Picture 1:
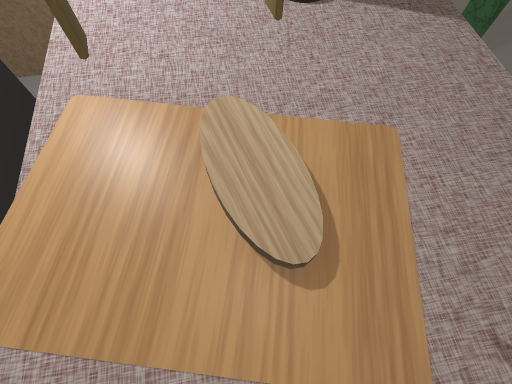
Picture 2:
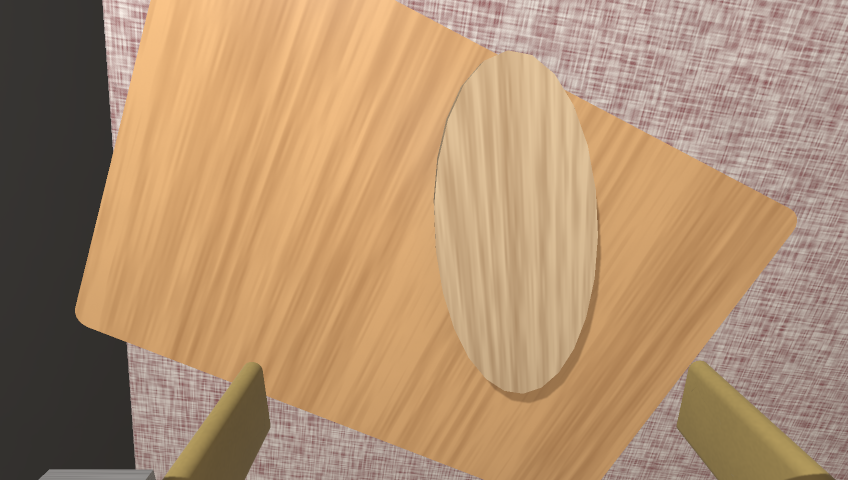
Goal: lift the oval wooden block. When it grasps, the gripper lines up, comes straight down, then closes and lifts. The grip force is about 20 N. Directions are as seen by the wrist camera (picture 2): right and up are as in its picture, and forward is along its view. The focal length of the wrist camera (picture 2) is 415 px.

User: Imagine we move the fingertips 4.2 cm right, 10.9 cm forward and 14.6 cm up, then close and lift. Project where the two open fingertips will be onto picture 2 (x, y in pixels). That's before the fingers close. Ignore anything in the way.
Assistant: (437, 15) and (628, 12)

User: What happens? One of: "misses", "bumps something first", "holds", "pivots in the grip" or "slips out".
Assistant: misses

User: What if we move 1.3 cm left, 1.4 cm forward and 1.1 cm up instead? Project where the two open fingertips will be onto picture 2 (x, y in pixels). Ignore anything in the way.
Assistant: (237, 332) and (593, 331)

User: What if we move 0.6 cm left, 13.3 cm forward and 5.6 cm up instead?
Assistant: (348, 203) and (518, 201)

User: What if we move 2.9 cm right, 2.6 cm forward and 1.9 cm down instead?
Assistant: (401, 428) and (724, 427)

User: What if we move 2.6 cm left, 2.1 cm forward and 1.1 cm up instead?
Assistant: (203, 328) and (537, 327)

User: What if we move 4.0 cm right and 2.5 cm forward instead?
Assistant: (441, 363) and (767, 362)
